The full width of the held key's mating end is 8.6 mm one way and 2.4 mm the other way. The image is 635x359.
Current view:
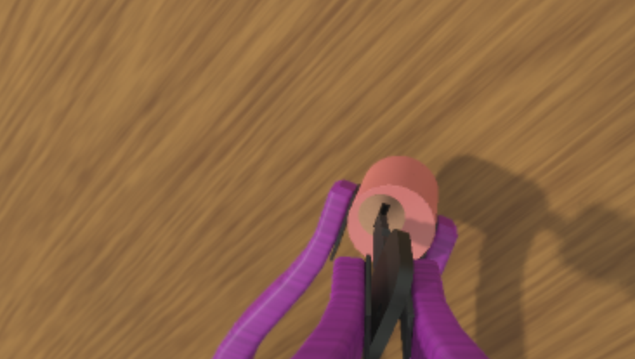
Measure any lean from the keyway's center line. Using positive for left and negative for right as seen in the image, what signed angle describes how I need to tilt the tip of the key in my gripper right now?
-9°
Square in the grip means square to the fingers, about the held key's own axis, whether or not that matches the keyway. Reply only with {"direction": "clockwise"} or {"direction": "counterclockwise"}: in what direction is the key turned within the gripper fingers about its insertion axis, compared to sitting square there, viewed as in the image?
{"direction": "clockwise"}
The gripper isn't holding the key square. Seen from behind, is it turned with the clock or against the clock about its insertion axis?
It's turned with the clock.
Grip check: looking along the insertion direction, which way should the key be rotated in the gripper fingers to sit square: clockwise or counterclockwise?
Counterclockwise
